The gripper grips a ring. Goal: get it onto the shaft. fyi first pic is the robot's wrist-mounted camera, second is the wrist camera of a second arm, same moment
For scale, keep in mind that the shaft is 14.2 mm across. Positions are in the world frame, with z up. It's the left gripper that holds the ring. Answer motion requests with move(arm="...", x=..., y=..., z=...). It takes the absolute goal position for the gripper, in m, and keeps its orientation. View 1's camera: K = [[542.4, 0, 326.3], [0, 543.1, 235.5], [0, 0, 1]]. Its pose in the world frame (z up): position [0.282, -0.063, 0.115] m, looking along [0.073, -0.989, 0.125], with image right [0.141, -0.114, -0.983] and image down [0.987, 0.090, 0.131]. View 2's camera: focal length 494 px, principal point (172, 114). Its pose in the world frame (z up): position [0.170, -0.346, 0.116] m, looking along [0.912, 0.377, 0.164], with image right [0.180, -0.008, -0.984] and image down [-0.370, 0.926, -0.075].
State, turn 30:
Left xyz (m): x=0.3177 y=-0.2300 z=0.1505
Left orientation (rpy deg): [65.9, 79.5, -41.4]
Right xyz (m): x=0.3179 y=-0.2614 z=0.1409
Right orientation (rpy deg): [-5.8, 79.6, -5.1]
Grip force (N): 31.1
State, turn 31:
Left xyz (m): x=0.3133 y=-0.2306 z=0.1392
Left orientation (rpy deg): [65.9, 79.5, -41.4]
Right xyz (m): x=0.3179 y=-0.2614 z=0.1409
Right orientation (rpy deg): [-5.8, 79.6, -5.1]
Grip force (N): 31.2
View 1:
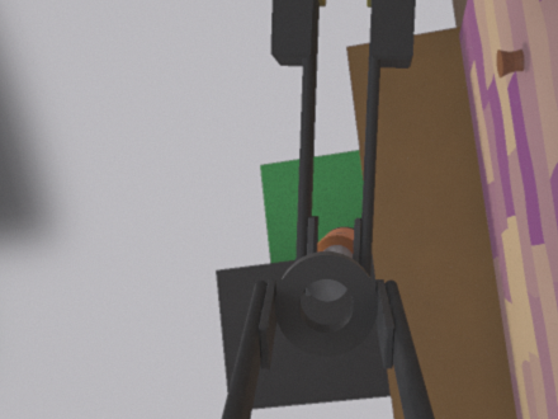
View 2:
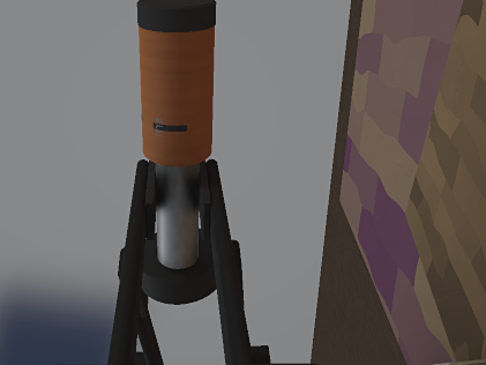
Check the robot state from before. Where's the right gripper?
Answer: x=0.3179 y=-0.2614 z=0.1409
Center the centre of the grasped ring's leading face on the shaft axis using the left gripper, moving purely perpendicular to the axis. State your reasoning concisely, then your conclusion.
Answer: Now at x=0.3133 y=-0.2306 z=0.1392
Move by x=-0.0058 y=0.0000 z=-0.0009
x: 0.3133 - 0.0058 = 0.3075
y: -0.2306 + 0.0000 = -0.2306
z: 0.1392 - 0.0009 = 0.1383
=> move(arm="left", x=0.3075, y=-0.2306, z=0.1383)
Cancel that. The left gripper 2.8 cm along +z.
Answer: move(arm="left", x=0.3133, y=-0.2306, z=0.1672)
